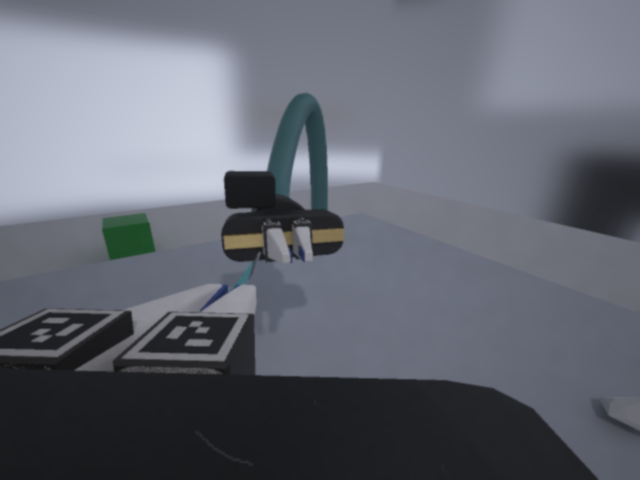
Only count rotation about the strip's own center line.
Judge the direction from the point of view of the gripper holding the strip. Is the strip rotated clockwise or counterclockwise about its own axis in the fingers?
Clockwise

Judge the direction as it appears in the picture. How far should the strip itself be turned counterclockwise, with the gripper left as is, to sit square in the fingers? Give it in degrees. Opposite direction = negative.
18

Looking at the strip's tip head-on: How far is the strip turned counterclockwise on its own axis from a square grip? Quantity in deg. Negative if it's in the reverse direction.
18

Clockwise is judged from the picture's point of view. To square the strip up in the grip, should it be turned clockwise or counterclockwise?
Counterclockwise

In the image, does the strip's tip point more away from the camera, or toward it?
Away
